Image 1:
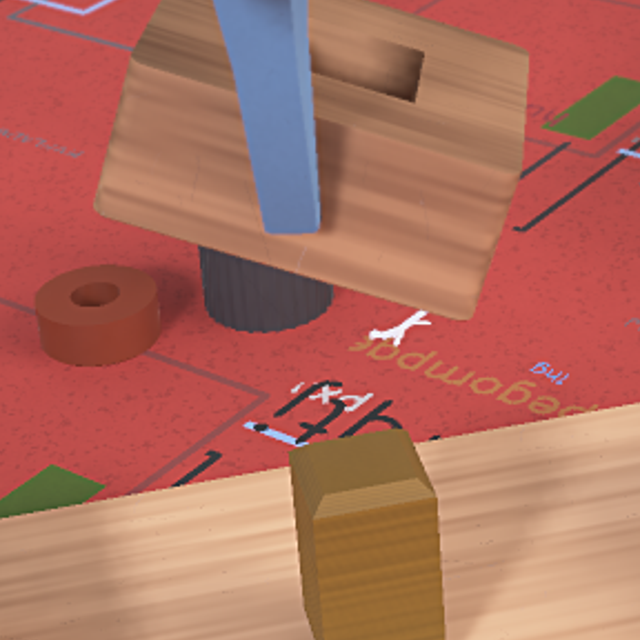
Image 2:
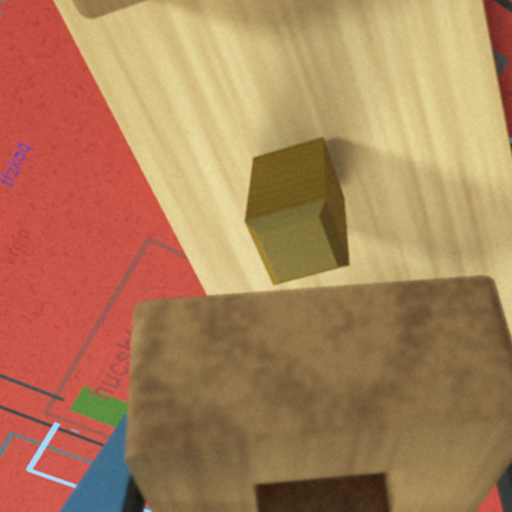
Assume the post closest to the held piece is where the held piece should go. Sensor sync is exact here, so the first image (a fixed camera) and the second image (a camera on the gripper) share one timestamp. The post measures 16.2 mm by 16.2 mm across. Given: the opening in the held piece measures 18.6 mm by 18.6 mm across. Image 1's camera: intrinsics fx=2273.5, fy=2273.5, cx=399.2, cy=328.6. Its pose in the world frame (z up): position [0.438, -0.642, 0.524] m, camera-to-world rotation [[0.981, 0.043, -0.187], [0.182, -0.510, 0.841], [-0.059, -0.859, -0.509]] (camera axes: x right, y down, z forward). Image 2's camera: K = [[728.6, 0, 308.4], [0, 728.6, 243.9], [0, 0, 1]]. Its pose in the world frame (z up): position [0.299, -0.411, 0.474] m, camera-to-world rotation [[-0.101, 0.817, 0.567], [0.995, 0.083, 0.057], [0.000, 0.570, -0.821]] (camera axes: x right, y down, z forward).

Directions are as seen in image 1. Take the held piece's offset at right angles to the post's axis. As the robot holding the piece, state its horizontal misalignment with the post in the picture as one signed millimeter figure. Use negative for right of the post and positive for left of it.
+4.3 mm
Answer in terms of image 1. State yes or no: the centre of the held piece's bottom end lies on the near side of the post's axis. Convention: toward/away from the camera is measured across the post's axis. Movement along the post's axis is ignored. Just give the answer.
No
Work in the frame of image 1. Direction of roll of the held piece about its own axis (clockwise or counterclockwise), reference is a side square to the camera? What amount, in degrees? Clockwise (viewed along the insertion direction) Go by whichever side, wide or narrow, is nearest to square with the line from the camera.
0°
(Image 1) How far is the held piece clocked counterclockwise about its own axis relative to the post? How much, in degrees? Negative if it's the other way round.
-18
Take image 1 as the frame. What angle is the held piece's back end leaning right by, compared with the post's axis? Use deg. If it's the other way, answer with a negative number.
20
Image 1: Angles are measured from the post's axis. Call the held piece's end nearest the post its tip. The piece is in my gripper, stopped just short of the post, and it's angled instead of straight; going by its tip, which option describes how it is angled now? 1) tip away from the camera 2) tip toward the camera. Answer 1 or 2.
2
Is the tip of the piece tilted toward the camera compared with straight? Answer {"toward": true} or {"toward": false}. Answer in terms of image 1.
{"toward": true}
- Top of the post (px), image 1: (360, 460)
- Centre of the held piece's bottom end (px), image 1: (303, 196)
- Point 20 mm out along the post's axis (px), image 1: (349, 327)
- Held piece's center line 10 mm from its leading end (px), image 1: (324, 122)
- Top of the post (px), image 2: (298, 250)
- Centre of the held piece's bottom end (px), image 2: (313, 369)
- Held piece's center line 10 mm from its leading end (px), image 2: (320, 435)
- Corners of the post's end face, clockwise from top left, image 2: (257, 233), (318, 216), (337, 266), (278, 281)
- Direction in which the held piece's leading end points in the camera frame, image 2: [-0.10, -0.80, 0.59]
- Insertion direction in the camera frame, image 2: [0.00, -0.57, 0.82]
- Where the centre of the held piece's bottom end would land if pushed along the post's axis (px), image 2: (312, 229)
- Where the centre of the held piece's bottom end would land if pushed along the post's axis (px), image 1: (325, 449)
